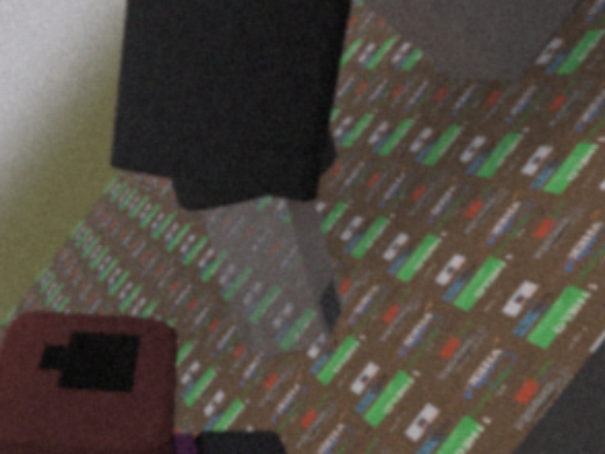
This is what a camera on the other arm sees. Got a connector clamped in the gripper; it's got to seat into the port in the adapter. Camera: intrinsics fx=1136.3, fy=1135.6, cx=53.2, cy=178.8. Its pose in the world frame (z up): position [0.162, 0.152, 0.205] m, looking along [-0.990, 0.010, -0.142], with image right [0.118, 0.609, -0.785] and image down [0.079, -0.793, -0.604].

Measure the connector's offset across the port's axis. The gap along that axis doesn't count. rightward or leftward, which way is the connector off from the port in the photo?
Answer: rightward
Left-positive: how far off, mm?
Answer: -19.1 mm
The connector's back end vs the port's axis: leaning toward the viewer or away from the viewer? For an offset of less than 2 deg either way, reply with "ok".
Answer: Away
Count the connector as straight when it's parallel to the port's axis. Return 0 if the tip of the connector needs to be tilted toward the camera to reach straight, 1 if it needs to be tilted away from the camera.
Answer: 1
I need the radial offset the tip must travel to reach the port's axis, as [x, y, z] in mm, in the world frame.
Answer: [-1.2, -12.1, 15.2]
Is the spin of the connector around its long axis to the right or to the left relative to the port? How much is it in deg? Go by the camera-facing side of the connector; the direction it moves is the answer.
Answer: Left, 13.0 deg
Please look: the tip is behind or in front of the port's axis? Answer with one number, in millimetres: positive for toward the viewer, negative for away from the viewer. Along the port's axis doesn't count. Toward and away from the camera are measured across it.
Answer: -3.9
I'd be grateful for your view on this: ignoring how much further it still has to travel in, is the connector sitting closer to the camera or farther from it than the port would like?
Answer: farther
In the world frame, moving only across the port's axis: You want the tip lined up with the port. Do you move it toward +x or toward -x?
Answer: -x
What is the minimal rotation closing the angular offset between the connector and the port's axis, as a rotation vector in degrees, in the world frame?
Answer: [-15, 12, -9]
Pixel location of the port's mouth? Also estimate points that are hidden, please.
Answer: (100, 360)
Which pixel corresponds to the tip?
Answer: (303, 334)
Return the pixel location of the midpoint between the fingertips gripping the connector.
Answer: (237, 126)
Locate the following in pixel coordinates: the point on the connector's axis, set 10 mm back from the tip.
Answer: (274, 235)
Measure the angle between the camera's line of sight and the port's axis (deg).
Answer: 62.6 deg
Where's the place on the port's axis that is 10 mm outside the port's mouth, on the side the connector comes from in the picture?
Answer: (102, 263)
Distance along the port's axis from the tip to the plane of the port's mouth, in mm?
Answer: 2.2 mm
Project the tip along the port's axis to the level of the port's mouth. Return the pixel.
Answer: (301, 355)
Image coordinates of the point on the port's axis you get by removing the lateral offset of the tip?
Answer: (100, 339)
